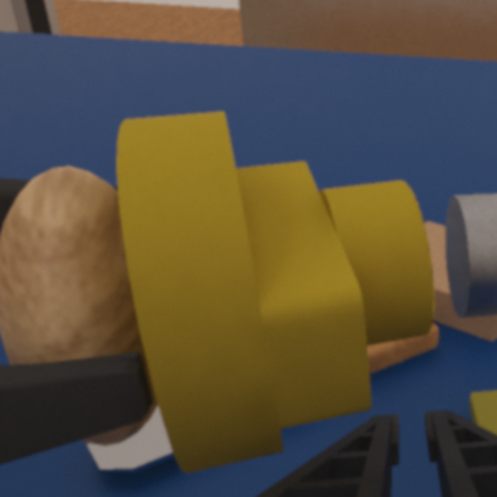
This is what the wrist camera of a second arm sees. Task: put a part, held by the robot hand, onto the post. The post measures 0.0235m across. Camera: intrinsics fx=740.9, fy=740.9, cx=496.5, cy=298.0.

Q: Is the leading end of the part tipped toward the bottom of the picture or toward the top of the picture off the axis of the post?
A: up
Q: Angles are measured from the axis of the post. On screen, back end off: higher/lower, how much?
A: Lower, 5°
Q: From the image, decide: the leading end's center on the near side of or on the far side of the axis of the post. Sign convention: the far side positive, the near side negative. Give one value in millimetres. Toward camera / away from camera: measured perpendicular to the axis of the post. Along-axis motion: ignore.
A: -2
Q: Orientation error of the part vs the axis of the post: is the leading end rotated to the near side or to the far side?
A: far side
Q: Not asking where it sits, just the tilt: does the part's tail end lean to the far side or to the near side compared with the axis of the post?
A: near side
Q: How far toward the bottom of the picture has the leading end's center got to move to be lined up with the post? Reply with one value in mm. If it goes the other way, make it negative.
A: 0
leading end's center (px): (412, 258)
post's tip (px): (456, 257)
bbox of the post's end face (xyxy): [444, 195, 469, 317]
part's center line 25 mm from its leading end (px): (274, 279)
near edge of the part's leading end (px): (431, 256)
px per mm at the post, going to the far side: 1.0
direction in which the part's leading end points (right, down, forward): [0.94, -0.16, 0.31]
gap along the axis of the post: 9 mm
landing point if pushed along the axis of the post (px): (458, 255)
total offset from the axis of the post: 2 mm
